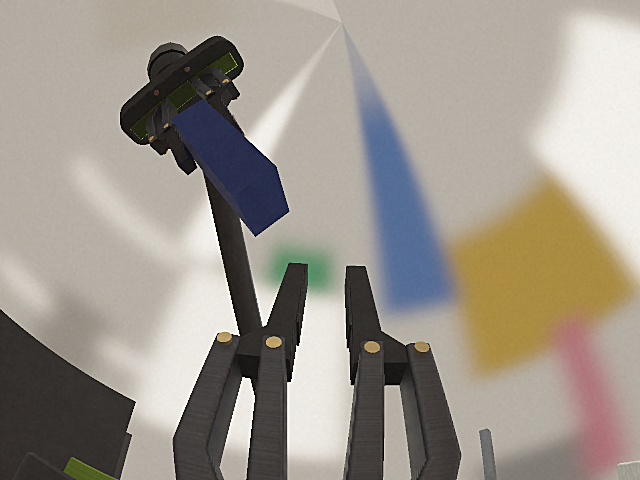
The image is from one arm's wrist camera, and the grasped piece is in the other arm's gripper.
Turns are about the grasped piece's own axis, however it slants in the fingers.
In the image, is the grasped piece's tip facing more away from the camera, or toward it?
toward

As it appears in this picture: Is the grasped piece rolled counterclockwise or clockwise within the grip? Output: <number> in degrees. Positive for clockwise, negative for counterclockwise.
11.3

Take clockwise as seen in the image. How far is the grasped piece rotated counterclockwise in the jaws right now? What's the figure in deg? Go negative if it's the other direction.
-11.3

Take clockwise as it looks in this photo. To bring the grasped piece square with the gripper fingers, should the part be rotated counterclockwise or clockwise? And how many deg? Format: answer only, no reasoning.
11.3 degrees counterclockwise

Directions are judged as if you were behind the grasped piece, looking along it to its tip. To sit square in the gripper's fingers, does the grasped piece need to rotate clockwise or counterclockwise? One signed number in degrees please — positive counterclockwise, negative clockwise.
-11.3
